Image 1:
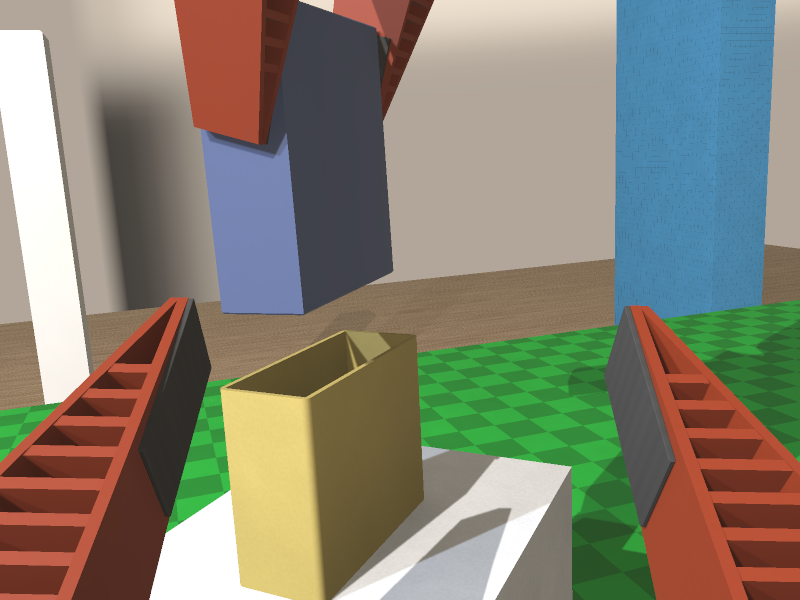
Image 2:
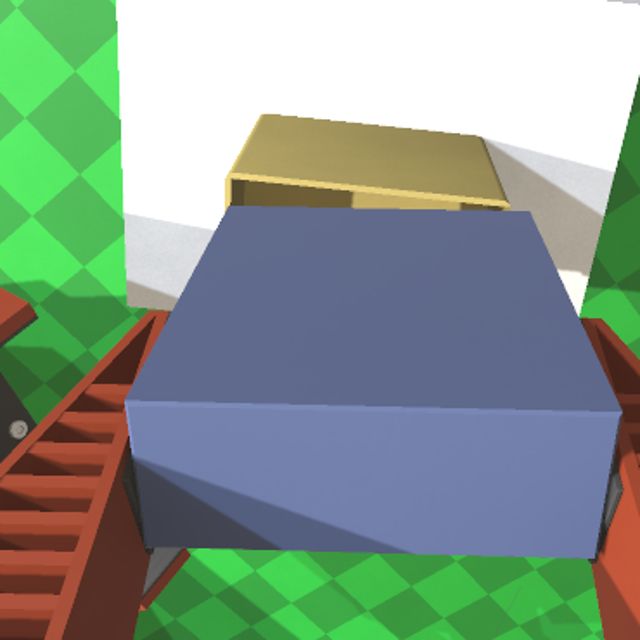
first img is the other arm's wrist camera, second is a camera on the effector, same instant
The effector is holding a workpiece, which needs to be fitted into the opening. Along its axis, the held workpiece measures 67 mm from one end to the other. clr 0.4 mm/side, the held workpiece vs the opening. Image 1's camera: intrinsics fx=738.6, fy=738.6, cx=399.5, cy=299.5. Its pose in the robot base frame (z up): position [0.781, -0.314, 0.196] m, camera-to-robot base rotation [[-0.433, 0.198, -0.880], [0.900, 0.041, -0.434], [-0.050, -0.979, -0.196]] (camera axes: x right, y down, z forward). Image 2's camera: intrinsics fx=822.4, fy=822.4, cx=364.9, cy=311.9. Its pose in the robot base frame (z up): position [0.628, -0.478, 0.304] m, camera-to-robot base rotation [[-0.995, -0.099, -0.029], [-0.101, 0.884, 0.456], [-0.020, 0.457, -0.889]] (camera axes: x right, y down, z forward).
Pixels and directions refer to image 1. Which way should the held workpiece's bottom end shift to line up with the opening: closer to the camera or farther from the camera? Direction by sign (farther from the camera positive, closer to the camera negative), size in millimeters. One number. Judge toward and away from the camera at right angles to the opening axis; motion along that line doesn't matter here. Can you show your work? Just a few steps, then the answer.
Image 1: leading end at x=317, y=291, opening at x=328, y=359
Image 2: leading end at x=377, y=260, opening at x=363, y=242
Let g be the gap along the axis, d the offset away from image 1's camera, and s the offset to the right in image 1
s ≈ -1.6 mm
In image 1 it looks 17.6 mm out along the axis: 0.96 g + 0.27 d = 17.6
In image 2 it looks 2.9 mm across the axis (right is positive): 0.87 d + 0.5 s = 2.9
Solving: g = 17.1 mm, d = 4.3 mm
Answer: -4.3

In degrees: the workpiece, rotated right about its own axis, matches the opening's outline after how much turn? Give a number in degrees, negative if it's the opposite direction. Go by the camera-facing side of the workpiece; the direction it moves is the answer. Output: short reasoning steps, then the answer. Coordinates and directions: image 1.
Across its leading end, its midline runs from x=283, y=291 to x=353, y=291
Matched to the opening, that would run from x=284, y=290 to x=351, y=291
So it's rolled about 5° right
Answer: -5

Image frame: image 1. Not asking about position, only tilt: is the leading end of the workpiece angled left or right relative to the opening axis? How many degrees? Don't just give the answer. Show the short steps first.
Leading end at x=317, y=291
50 mm back along its center line: x=299, y=90
If it were straight, that would be at x=302, y=90
The difference has a component of 3.4 px left
At about 4.12 px/mm, that's 3.4 / 4.12 = 0.8 mm
Its rear end leans asin(0.8 / 50) = 1° that way, so its leading end points right
Answer: right, 1°
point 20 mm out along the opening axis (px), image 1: x=323, y=282
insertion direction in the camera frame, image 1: [0.05, 0.98, 0.20]
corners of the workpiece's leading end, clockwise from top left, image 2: x=231, y=207, x=526, y=212, x=516, y=312, x=237, y=306
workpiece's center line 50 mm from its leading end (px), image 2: x=373, y=405
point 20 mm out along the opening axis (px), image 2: x=360, y=283
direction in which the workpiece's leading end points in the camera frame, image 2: [0.03, -0.44, 0.90]
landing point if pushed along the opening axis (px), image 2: x=378, y=227
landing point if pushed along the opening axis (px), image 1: x=322, y=355
